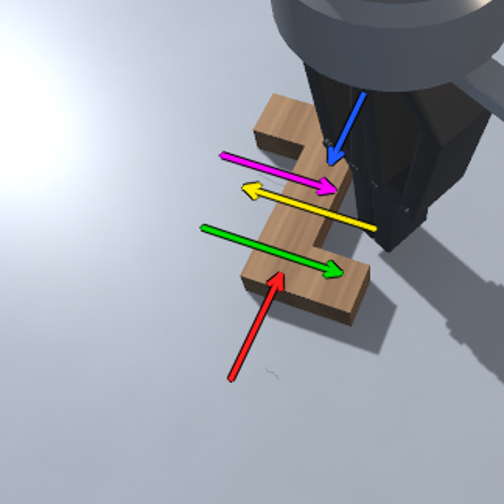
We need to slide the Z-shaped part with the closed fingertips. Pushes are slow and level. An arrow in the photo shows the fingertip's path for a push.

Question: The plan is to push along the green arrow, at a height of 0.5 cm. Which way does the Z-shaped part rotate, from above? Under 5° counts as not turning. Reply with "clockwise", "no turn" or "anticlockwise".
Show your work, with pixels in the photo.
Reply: The push goes from (203, 227) to (339, 273).
In the photo, it goes mostly right.
The center of mass is at (309, 202).
The push's line passes below the center of mass.
Pushing right, below the center of mass, turns it counterclockwise.
Answer: anticlockwise
